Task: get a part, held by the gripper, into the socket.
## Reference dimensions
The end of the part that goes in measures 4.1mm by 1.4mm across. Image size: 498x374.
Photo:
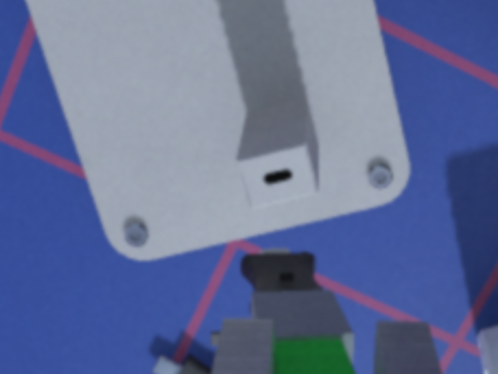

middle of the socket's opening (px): (277, 176)
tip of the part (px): (274, 253)
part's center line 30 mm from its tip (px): (304, 345)
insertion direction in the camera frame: [-0.01, -0.42, 0.91]
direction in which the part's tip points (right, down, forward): [-0.15, -0.39, 0.91]
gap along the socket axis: 30 mm
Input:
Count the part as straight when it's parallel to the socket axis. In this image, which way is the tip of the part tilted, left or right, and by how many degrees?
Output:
Left, 8 degrees
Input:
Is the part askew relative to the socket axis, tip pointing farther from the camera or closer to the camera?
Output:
farther
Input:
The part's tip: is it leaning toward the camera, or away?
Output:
away
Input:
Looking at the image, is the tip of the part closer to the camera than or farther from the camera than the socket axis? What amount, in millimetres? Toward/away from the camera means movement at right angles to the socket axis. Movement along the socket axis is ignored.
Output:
farther, 1 mm
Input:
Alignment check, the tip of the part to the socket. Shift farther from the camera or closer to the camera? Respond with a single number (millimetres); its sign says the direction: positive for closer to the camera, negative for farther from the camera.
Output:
+1
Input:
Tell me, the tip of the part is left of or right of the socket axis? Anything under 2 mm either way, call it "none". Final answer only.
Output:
none
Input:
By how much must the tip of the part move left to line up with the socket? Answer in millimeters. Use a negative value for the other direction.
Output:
+1
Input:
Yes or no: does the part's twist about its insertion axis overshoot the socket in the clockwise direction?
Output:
Yes
